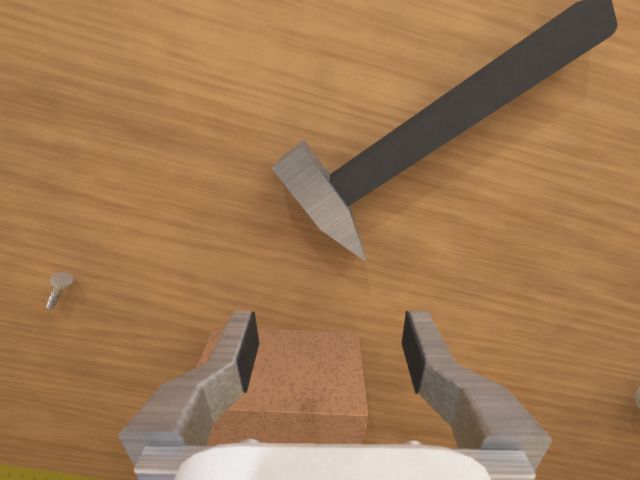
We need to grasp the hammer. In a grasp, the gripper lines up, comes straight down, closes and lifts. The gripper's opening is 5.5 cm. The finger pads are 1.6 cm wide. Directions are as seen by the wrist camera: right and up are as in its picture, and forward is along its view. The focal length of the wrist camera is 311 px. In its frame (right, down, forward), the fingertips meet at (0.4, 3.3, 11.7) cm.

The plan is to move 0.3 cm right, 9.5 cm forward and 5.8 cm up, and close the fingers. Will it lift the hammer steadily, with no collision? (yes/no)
yes

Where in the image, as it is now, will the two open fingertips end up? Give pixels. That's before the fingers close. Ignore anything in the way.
(289, 204) and (370, 203)
